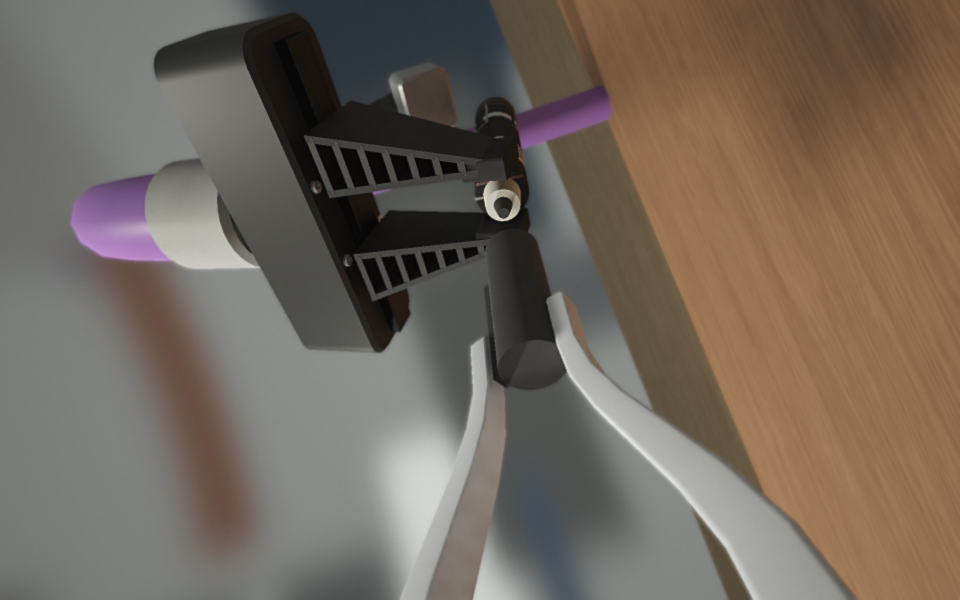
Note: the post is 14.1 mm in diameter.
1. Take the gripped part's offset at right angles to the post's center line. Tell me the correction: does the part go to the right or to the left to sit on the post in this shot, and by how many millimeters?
To the left, 2 millimeters

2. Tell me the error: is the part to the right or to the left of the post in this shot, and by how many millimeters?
To the right, 2 millimeters

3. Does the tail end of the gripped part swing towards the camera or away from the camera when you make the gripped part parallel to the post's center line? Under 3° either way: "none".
none

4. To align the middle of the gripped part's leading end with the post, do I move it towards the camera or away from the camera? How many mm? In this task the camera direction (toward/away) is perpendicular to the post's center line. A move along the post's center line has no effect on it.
1 mm towards

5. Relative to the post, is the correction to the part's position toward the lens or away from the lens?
Toward the lens

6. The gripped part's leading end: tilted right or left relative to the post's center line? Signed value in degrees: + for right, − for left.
-2.7

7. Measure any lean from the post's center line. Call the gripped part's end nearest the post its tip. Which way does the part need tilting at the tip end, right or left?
Right
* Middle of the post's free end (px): (503, 213)
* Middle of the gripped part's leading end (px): (512, 251)
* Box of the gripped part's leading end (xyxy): [485, 228, 539, 273]
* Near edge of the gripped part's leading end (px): (510, 228)
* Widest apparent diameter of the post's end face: 12 px
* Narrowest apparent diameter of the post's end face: 11 px
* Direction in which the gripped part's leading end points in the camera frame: [-0.05, -0.62, 0.78]
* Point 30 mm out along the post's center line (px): (507, 258)
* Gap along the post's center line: 25 mm
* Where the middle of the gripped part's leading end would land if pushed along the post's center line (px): (508, 214)
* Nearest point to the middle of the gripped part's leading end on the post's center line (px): (506, 250)
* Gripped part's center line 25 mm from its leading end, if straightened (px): (516, 298)
